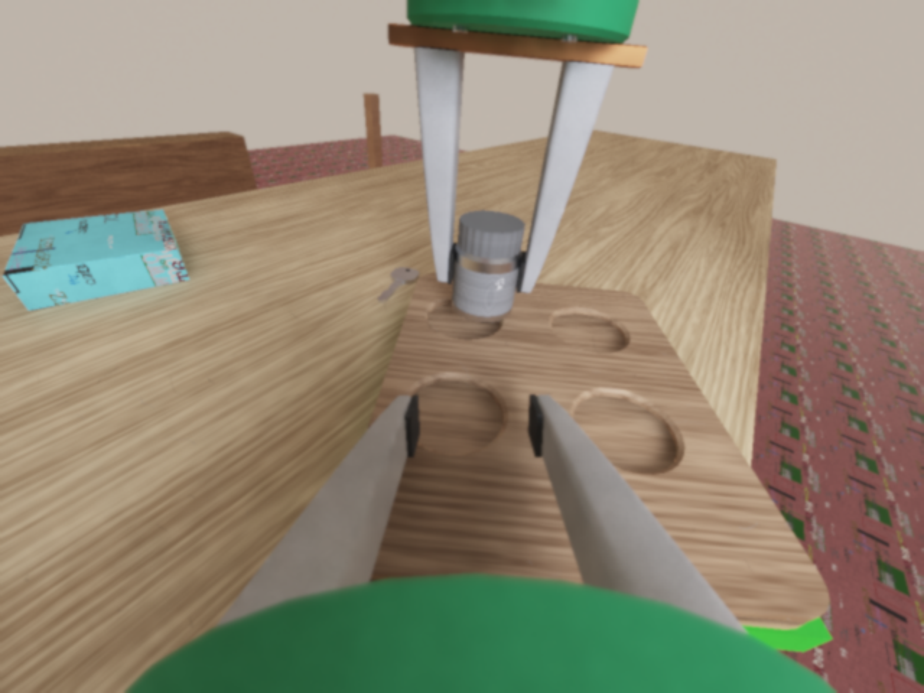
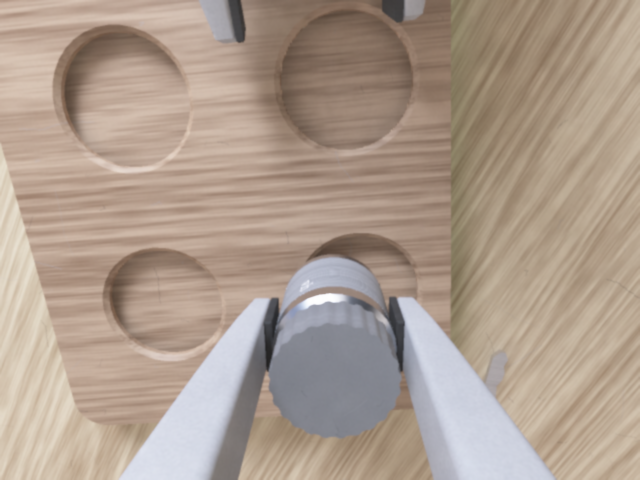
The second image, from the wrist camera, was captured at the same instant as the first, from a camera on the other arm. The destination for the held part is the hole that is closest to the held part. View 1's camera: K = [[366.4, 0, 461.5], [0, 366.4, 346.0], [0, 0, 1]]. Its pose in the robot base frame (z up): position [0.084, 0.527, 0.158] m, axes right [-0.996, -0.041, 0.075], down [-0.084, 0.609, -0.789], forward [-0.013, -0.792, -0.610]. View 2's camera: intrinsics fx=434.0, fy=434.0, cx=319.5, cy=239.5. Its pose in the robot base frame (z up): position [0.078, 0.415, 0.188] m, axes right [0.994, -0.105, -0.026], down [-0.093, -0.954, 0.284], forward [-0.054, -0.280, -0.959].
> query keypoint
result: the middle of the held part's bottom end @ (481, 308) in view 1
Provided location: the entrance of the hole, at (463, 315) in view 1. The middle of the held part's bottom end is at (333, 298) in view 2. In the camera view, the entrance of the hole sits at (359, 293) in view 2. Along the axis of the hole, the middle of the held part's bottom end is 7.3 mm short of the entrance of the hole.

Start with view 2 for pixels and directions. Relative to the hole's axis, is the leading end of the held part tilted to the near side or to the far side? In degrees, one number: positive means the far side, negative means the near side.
0
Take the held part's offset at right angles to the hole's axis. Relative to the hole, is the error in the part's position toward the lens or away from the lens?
Toward the lens
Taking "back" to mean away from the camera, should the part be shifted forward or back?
back
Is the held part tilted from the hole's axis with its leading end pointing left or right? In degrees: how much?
0°
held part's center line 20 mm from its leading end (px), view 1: (485, 275)
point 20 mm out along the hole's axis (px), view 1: (466, 284)
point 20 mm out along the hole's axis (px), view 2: (363, 319)
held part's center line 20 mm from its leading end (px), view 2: (333, 326)
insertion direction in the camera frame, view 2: [0.03, -0.28, 0.96]
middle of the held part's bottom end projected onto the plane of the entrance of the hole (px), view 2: (333, 289)
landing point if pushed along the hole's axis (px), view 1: (479, 319)
